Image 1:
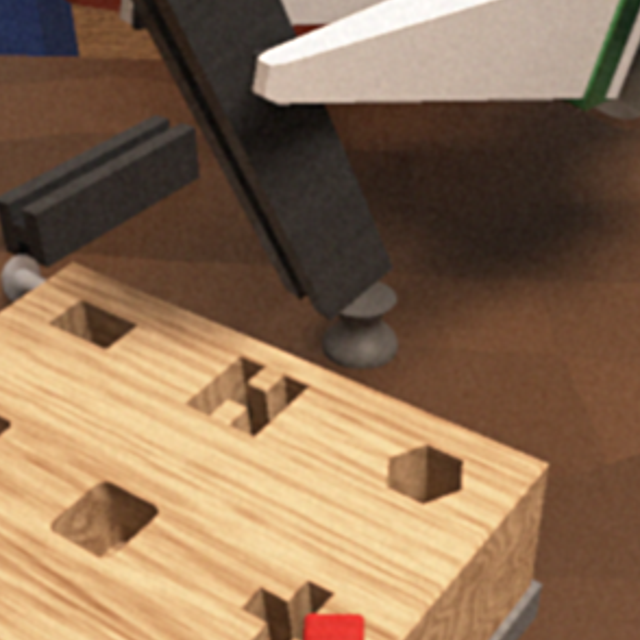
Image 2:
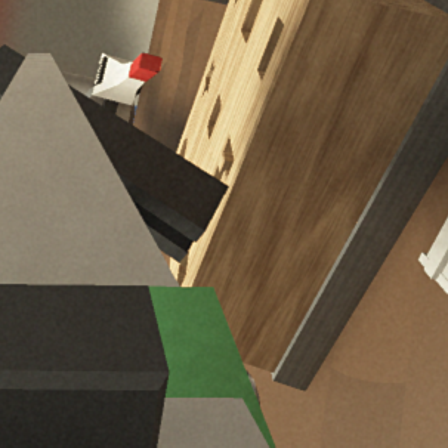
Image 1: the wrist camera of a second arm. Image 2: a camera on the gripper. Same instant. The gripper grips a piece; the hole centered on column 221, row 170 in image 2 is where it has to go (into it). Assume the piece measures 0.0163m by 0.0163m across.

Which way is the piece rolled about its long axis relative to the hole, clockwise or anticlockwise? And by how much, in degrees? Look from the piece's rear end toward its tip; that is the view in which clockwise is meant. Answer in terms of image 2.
19° clockwise
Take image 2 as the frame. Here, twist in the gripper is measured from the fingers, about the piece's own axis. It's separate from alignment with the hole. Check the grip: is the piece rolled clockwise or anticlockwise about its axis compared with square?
Clockwise
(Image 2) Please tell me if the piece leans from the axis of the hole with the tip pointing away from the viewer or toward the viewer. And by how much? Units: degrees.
8° toward
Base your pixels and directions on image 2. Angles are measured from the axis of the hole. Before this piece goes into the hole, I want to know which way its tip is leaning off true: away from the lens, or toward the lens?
Toward the lens
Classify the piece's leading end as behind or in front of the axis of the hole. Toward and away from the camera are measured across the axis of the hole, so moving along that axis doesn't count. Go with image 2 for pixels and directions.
In front
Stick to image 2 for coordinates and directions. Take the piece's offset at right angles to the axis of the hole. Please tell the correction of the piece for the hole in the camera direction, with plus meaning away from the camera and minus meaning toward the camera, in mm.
+27.1 mm
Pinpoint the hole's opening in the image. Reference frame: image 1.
(246, 393)
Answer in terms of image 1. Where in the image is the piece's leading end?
(338, 279)
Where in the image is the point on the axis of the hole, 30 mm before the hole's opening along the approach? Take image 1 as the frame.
(225, 250)
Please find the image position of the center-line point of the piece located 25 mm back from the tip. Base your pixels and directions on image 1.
(288, 173)
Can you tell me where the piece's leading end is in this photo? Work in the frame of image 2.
(204, 225)
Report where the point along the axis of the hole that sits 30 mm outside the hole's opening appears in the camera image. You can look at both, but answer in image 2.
(124, 143)
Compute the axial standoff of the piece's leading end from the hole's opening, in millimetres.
6.7
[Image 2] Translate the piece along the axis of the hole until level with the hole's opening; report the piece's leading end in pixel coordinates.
(231, 233)
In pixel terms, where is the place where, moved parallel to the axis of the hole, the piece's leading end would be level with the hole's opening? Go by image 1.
(340, 308)
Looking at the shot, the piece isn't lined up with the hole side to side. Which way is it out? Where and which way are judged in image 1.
Right
